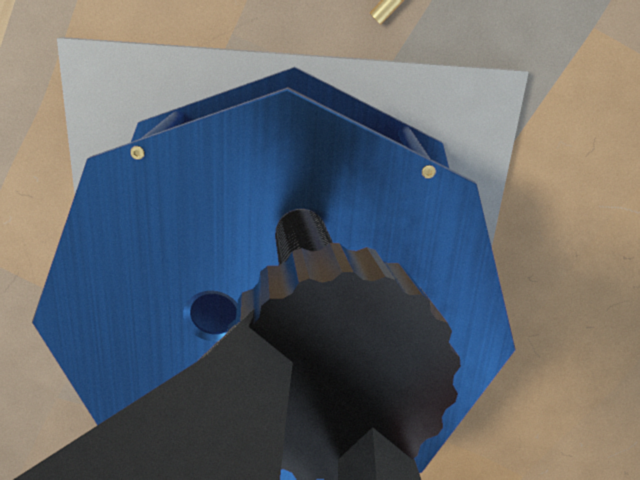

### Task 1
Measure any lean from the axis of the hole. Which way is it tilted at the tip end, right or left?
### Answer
left
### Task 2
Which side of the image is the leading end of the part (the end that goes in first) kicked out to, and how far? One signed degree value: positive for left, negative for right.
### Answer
4.5°
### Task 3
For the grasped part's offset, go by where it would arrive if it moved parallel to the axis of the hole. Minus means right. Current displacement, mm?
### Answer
-21.3 mm
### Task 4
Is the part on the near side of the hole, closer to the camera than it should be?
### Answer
Yes
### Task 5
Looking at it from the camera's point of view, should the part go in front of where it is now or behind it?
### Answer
behind
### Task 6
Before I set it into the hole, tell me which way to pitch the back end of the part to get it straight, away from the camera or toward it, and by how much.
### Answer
Away from the camera by 8.2°
